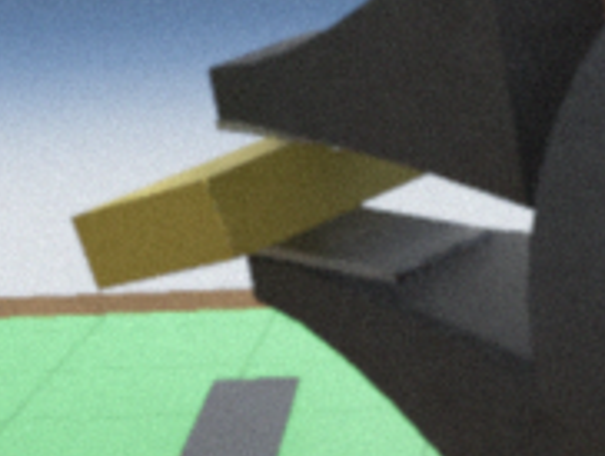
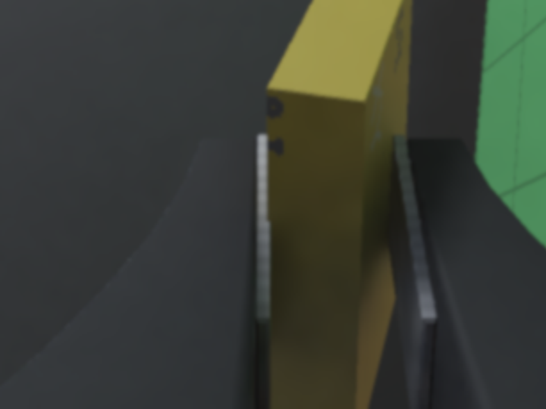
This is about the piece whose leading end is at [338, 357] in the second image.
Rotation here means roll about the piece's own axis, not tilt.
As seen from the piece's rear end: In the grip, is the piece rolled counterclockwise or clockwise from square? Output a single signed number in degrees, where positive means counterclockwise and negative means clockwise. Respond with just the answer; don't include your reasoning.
-15

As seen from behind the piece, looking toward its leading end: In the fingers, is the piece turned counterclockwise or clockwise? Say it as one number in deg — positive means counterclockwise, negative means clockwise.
-15

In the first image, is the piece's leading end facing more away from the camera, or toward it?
toward
